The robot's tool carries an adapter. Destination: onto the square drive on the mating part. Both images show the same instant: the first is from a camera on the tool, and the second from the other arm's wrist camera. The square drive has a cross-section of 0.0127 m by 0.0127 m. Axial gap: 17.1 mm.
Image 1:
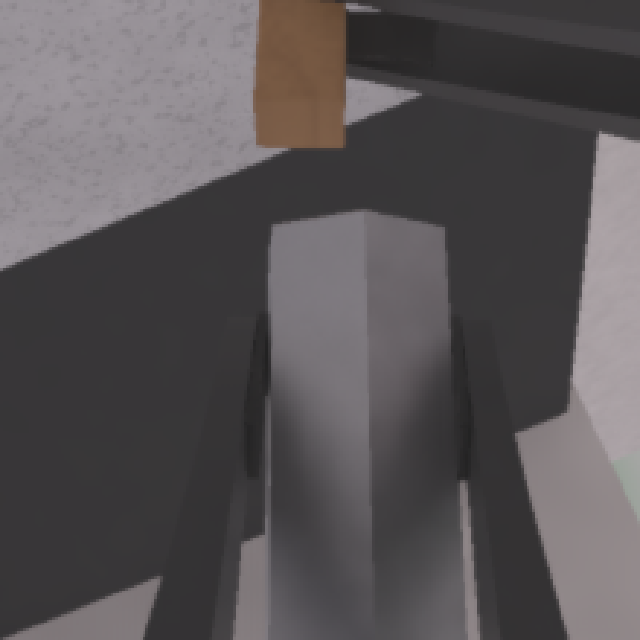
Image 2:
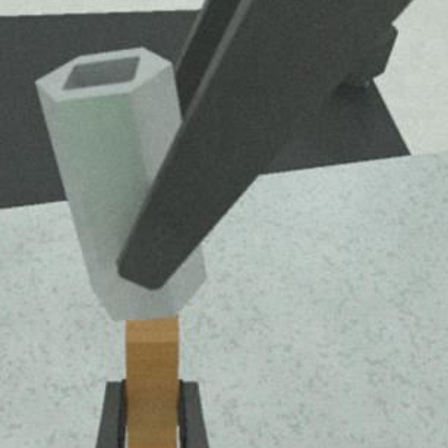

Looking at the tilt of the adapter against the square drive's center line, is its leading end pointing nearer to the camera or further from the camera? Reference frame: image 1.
nearer

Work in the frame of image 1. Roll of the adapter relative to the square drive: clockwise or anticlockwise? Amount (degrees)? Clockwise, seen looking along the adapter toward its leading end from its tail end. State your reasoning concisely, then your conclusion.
Across its leading end, its midline runs from (270, 238) to (436, 240)
Matched to the square drive, that would run from (270, 241) to (437, 238)
So it's rolled about 5° clockwise
Answer: clockwise, 5°

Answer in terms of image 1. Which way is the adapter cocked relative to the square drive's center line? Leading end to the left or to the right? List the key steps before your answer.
Leading end at (354, 239)
30 mm back along its center line: (359, 484)
If it were straight, that would be at (353, 474)
The difference has a component of 7.2 px to the right
At about 8.4 px/mm, that's 7.2 / 8.4 = 0.9 mm
Its tail end leans asin(0.9 / 30) = 2° that way, so its leading end points to the left
Answer: left

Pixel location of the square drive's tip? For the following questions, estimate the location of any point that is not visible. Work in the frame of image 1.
(300, 124)

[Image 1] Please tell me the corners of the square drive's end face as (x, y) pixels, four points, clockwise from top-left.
(252, 99), (345, 100), (345, 148), (256, 147)

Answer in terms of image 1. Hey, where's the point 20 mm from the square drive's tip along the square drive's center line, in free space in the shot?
(295, 257)

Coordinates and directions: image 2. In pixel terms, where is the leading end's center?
(149, 285)

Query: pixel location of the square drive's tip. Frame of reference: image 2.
(152, 323)

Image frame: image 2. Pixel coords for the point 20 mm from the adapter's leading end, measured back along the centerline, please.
(132, 207)

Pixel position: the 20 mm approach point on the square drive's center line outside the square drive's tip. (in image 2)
(152, 253)

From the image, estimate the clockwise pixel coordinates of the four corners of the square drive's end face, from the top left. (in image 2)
(126, 306), (177, 306), (179, 342), (124, 342)

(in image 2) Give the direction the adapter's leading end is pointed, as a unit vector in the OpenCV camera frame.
[0.17, 0.86, 0.48]

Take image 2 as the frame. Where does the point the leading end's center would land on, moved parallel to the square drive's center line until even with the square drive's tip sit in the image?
(149, 345)

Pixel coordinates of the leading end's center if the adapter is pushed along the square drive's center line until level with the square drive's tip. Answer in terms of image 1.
(354, 127)

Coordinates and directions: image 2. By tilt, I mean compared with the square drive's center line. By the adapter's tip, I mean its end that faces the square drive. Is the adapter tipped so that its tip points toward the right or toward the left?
Its tip points toward the right.

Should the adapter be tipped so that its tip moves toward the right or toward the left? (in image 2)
Its tip should move toward the left.

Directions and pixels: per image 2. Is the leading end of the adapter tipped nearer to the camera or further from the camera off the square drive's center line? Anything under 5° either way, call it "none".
none
